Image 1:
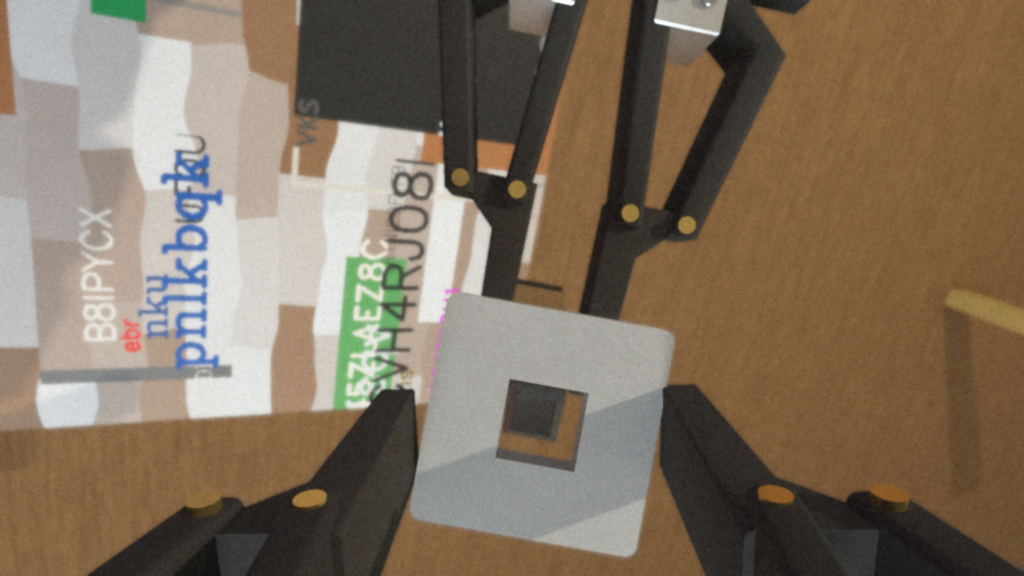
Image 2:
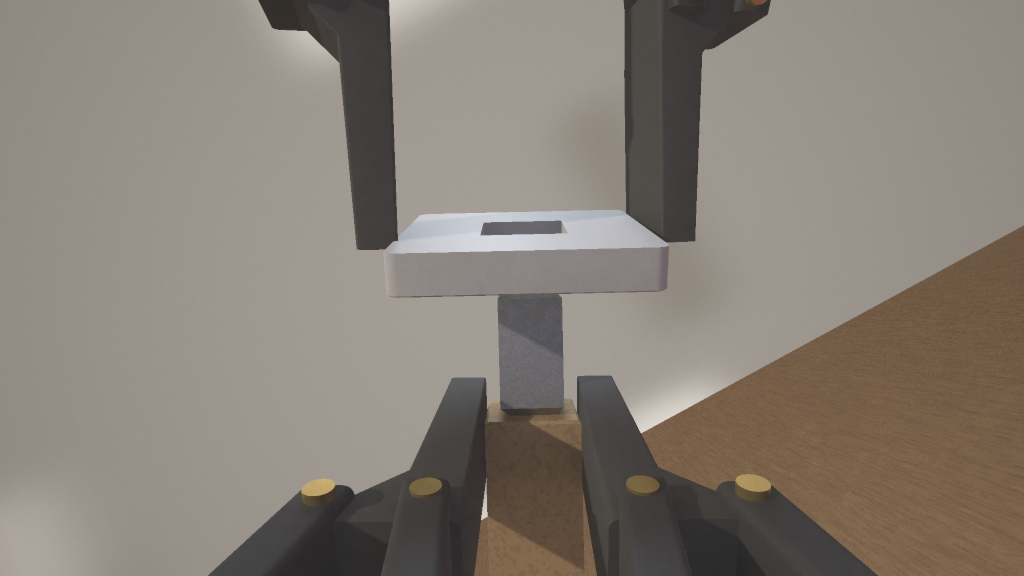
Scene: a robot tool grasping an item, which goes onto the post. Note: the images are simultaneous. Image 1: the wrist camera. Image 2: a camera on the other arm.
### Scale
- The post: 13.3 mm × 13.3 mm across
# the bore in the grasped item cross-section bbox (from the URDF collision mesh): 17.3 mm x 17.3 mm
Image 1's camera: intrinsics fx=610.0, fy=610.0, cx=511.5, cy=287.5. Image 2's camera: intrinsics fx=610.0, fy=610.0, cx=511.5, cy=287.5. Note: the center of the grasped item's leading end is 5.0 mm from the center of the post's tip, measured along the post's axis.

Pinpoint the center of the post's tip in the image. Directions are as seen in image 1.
x=534, y=415
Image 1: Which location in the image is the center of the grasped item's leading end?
x=540, y=417
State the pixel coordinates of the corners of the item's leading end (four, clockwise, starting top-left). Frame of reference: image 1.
x=452, y=290, x=667, y=329, x=627, y=542, x=413, y=504
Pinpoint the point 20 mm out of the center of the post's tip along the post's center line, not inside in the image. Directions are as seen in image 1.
x=534, y=456
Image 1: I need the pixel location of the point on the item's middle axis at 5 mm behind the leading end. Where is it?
x=541, y=422
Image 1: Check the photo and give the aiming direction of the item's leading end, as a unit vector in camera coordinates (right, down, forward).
[0.00, -0.02, 1.00]
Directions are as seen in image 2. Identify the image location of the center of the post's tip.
x=528, y=287
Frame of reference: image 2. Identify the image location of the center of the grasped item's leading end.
x=523, y=264
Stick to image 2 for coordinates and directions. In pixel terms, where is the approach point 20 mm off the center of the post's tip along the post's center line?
x=526, y=194
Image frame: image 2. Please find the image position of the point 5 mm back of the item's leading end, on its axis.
x=523, y=241
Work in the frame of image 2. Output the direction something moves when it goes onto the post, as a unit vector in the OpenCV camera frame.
[0.03, 1.00, 0.06]
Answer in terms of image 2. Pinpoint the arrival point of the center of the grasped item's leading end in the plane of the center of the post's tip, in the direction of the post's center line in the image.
x=524, y=287
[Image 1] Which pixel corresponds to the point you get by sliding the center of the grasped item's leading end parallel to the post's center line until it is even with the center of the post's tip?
x=539, y=408
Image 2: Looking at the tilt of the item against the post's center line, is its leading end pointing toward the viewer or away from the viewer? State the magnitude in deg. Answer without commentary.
away, 11.2°
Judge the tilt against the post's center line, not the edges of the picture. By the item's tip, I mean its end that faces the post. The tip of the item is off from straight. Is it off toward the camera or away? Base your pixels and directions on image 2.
away
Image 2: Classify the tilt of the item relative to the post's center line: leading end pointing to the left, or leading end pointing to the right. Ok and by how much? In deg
left, 0.4°
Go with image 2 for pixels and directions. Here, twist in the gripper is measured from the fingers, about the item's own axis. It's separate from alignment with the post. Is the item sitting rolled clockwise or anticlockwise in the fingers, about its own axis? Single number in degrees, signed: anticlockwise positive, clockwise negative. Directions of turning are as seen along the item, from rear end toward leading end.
-11.6
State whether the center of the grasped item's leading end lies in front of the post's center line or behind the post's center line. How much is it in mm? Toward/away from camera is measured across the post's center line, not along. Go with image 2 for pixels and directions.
in front, 2 mm
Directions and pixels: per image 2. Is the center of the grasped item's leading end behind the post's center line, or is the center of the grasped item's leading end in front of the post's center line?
in front
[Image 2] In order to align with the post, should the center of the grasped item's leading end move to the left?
no
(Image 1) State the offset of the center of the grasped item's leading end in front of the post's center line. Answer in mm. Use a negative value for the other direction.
2
